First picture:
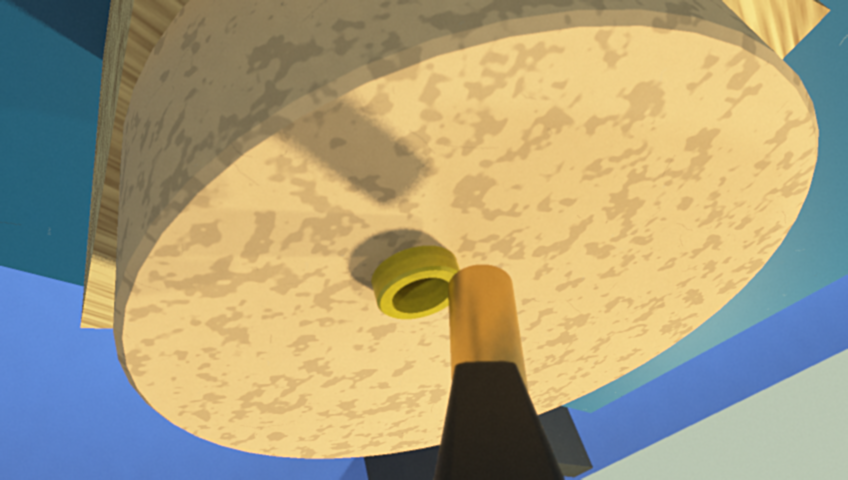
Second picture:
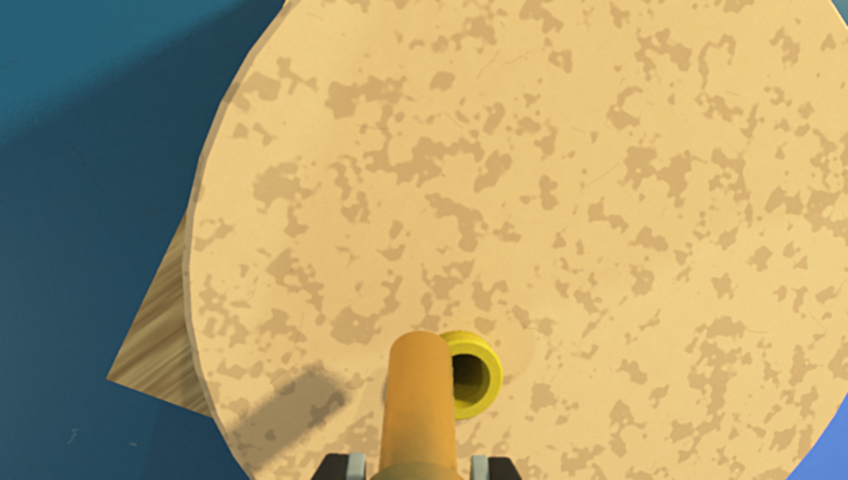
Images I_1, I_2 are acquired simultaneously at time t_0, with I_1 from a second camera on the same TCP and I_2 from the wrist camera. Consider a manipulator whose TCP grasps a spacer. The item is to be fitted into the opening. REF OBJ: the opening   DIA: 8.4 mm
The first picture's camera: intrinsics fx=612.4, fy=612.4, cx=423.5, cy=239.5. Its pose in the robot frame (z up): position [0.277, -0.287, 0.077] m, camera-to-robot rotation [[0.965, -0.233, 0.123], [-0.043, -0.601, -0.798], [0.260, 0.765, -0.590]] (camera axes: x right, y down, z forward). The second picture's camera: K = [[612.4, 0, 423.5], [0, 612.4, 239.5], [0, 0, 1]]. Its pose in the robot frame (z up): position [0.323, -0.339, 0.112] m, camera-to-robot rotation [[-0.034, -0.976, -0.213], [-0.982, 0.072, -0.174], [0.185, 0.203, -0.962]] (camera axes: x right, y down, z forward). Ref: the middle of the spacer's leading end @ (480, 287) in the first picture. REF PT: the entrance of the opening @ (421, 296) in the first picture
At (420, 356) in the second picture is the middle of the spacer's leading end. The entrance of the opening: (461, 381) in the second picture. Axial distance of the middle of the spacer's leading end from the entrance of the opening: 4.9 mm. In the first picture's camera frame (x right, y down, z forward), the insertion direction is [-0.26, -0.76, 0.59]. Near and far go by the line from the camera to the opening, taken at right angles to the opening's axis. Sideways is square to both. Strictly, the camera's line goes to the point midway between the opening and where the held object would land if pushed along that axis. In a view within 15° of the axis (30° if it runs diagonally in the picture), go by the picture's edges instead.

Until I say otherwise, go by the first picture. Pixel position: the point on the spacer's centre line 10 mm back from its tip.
(486, 352)
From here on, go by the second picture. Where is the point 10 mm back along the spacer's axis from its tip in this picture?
(419, 410)
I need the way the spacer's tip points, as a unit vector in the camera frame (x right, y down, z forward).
[0.01, -0.45, 0.89]
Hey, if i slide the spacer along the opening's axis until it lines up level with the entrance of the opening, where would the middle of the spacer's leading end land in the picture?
(413, 342)
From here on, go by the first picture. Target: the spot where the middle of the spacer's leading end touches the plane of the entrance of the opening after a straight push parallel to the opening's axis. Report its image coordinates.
(468, 256)
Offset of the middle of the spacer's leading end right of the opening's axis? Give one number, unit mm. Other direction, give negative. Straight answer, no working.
7.5
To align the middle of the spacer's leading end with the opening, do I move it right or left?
Left
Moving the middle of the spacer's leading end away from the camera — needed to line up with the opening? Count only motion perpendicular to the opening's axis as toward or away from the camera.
Yes
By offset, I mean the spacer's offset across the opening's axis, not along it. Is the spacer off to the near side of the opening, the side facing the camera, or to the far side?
near
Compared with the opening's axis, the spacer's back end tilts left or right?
Left
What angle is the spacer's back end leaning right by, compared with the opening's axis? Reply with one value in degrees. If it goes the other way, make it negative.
-12.3
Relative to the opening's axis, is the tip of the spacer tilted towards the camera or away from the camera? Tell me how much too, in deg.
13.9° away
